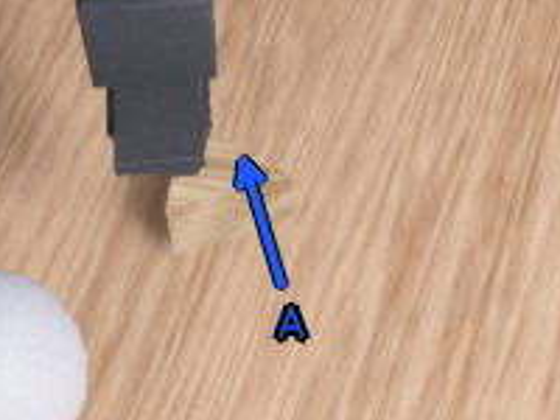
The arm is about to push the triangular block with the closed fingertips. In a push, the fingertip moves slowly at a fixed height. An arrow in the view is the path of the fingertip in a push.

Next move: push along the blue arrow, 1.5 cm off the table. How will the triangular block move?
It slides, and turns counterclockwise by about 65° (seen from above).
